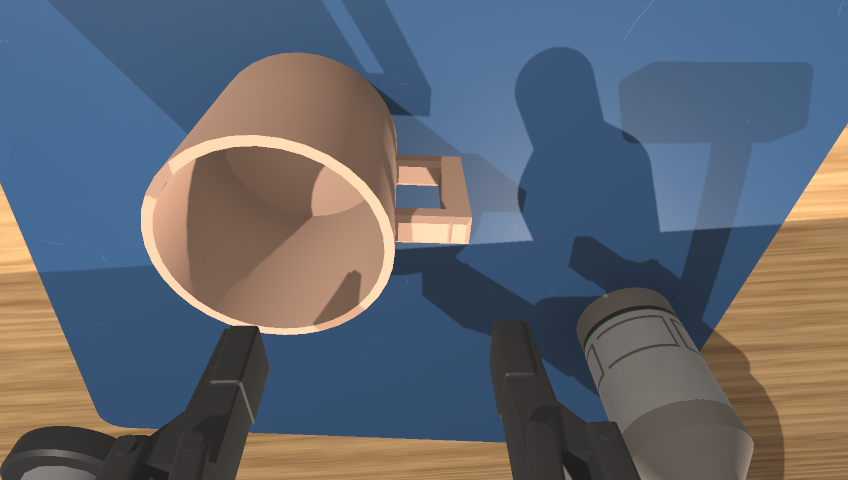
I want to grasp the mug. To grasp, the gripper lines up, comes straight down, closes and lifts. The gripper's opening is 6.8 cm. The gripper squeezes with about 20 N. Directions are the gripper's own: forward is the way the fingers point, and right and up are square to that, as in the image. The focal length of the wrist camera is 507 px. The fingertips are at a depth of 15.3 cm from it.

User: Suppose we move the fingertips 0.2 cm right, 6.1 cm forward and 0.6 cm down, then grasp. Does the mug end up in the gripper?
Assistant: Yes

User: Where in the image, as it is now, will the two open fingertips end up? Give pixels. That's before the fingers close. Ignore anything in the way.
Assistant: (306, 242) and (474, 239)

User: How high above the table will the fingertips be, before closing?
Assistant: 5.3 cm
